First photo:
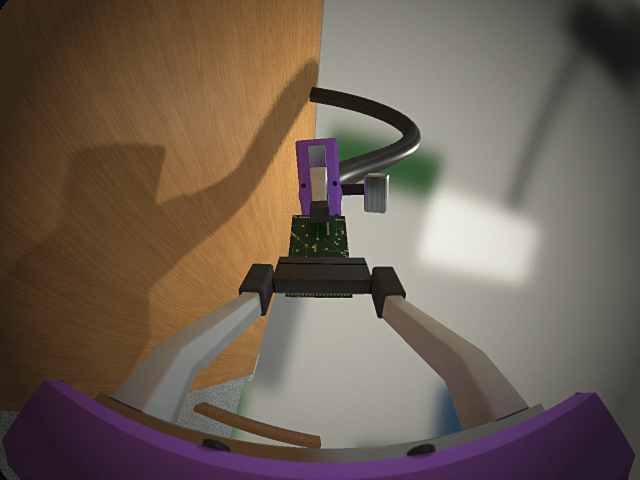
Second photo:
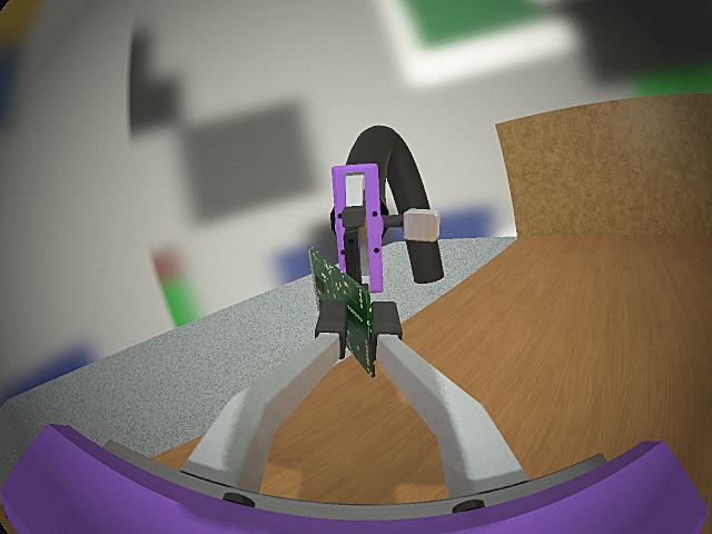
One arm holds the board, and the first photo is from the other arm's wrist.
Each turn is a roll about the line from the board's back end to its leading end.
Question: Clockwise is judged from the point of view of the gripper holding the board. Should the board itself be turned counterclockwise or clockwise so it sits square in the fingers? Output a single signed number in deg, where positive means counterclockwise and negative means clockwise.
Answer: -7

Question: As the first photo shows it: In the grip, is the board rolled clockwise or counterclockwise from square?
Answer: Clockwise

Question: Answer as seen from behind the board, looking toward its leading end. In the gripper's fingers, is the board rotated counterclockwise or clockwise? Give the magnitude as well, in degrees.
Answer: 7° counterclockwise
